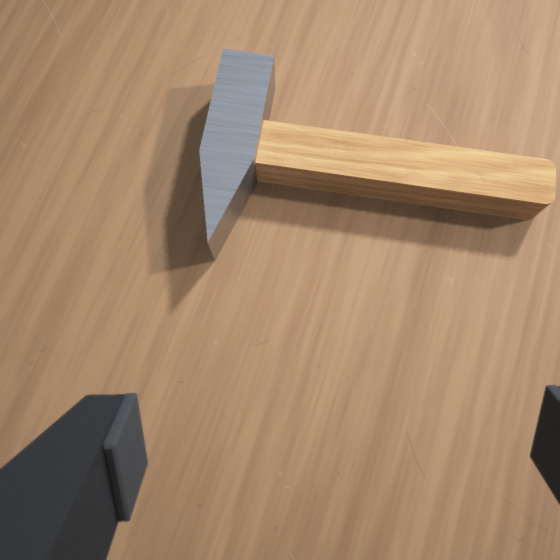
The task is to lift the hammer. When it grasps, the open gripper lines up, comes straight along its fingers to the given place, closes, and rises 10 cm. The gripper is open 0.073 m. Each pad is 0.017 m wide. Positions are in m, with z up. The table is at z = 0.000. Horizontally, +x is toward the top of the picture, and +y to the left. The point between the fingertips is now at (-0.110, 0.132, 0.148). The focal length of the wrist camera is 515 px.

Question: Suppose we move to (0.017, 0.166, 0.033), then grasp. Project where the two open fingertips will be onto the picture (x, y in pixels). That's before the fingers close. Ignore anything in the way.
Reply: (155, 146) and (310, 142)

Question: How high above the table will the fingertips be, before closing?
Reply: 0.033 m

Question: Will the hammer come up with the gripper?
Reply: No

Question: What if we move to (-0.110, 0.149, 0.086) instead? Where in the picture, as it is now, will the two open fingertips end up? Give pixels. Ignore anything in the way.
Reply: (140, 427) and (381, 423)

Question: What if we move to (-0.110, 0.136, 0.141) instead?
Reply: (132, 427) and (497, 421)

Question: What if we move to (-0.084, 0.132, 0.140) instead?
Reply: (162, 300) and (501, 293)

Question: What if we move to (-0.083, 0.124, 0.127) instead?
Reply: (206, 311) and (511, 305)

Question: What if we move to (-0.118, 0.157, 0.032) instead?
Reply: (155, 447) and (337, 444)

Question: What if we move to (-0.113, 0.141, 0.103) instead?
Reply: (153, 439) and (423, 434)
